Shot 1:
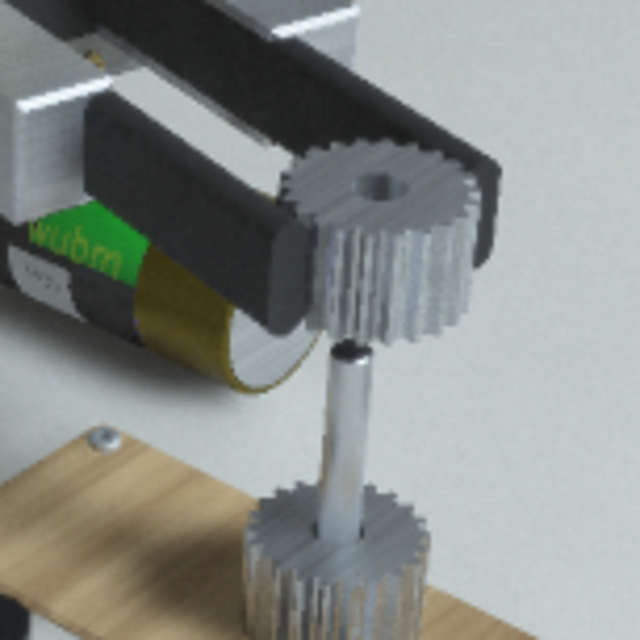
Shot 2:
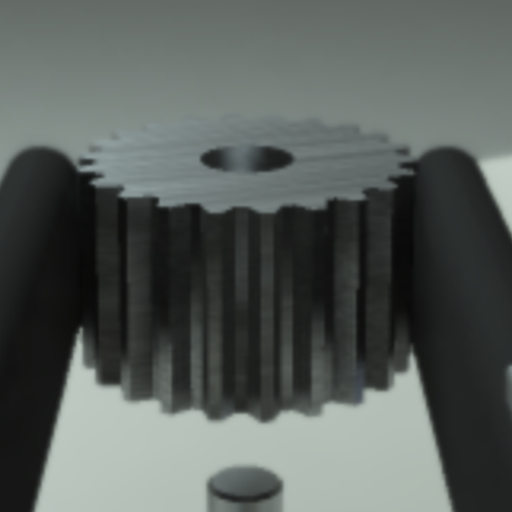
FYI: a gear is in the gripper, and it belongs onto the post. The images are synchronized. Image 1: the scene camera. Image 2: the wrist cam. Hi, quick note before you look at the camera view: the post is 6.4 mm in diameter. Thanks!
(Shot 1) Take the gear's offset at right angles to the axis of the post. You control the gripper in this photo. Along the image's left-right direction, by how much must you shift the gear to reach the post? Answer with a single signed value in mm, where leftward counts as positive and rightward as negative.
+2 mm
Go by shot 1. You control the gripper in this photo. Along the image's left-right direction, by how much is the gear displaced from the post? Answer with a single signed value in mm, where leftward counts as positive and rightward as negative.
-2 mm
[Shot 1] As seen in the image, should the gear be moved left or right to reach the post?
Left
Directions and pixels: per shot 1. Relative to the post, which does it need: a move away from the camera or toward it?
away
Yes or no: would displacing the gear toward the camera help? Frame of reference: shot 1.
No
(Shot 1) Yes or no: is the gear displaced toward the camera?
Yes
